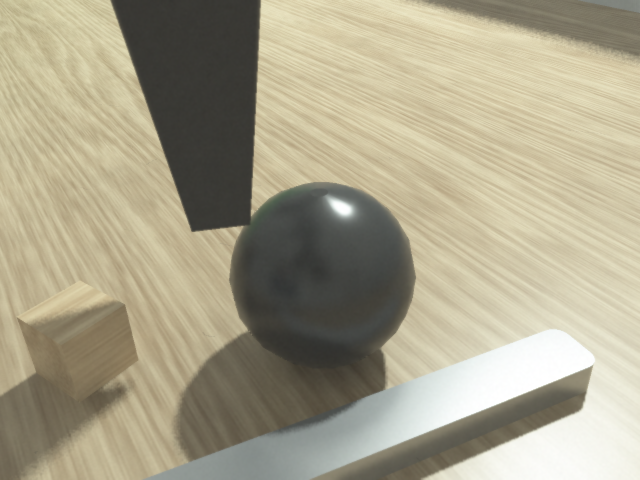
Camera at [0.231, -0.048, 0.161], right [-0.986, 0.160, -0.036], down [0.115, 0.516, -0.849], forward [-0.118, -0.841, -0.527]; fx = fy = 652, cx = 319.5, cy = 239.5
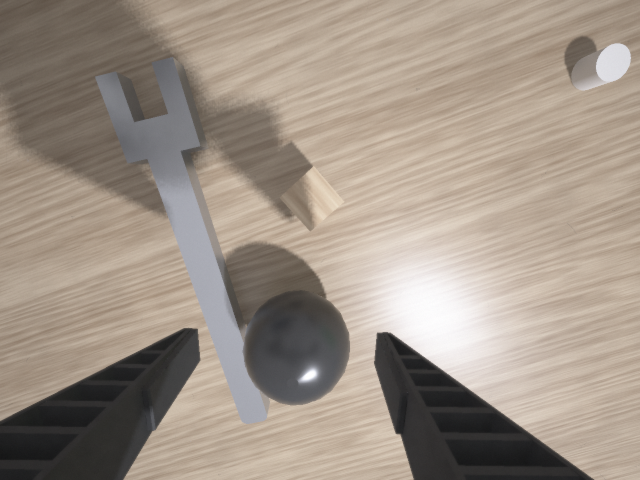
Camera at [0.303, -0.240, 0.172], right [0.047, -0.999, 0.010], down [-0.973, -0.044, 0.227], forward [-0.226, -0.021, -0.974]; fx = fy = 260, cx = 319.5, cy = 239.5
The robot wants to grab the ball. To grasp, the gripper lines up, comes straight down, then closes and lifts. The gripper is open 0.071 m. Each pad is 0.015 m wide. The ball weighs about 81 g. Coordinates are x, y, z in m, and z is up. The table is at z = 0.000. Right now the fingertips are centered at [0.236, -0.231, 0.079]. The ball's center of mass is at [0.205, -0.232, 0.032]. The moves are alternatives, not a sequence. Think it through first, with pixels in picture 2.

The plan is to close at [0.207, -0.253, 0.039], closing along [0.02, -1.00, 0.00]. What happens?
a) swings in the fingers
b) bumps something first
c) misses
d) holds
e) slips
Open fingertips: [270, 347] and [392, 349]
Their height above the table: 0.039 m
Way in: a finger hits the ball at [262, 374].
Answer: b

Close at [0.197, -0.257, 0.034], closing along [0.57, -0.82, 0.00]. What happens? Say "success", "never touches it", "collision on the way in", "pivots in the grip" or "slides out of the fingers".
Open fingertips: [288, 386] and [388, 331]
Their height above the table: 0.034 m
Way in: a finger hits the ball at [277, 401].
Answer: collision on the way in
